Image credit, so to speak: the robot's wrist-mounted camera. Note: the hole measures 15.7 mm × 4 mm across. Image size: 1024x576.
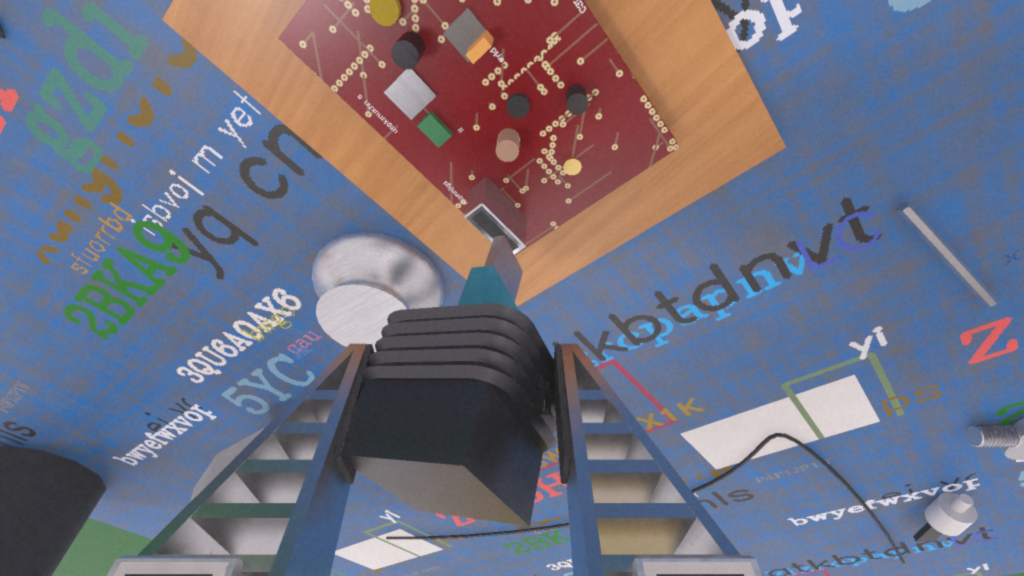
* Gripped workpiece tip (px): (509, 253)
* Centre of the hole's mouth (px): (495, 232)
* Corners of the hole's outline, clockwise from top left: (471, 218), (481, 210), (519, 247), (508, 253)
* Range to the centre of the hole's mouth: 13.4 cm
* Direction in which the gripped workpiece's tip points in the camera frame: [0.22, -0.76, 0.61]
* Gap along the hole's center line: 5.8 mm
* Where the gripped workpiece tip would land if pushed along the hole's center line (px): (510, 241)
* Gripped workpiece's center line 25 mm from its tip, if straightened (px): (504, 318)
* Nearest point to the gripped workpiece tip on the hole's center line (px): (494, 245)
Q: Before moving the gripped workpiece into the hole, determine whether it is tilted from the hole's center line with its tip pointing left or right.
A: Right
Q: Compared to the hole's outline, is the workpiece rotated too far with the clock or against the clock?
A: with
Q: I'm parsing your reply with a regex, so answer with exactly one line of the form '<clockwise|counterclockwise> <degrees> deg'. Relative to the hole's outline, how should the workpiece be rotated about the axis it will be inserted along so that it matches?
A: counterclockwise 20 deg
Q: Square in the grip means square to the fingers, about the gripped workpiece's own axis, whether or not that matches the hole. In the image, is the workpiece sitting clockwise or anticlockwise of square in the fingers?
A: anticlockwise
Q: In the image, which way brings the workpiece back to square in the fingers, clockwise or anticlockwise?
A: clockwise
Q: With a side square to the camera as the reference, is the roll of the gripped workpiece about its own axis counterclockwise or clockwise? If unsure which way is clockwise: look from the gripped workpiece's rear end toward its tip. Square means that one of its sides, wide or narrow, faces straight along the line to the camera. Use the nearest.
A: Counterclockwise
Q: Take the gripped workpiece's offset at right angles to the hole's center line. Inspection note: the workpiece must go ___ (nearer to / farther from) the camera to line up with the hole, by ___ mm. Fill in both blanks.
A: Nearer to, 2.5 mm
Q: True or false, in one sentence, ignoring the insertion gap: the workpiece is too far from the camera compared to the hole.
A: True, it is too far from the camera.
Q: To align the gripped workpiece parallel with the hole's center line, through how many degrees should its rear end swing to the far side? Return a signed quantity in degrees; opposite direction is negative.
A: -10
